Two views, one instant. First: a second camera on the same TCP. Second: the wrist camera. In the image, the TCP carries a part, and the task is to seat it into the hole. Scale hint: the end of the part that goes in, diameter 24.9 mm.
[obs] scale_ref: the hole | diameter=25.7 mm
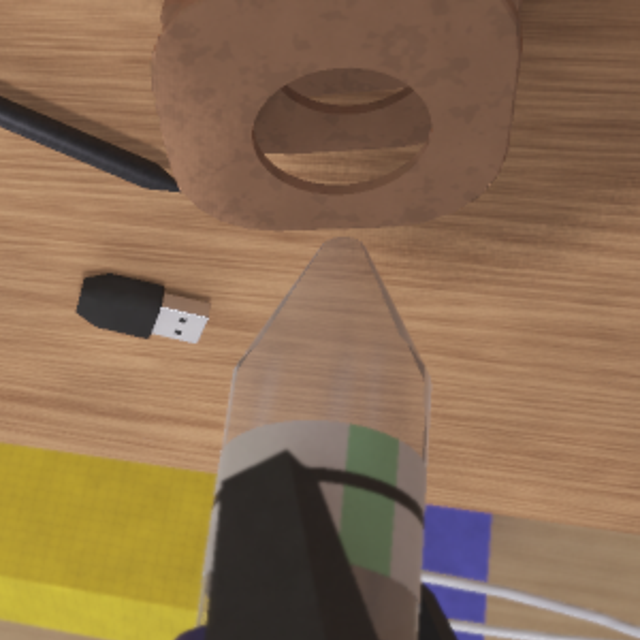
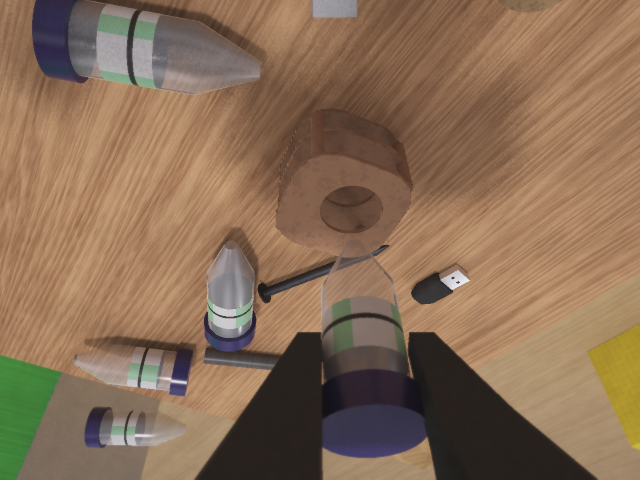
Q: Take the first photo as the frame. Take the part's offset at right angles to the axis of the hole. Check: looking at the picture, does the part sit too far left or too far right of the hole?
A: Too far right

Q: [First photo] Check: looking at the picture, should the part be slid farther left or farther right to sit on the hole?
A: Farther left

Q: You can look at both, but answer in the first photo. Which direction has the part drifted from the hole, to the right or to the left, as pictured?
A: It has drifted to the right.

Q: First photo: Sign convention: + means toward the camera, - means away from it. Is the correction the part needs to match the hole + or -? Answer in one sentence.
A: The correction is -.
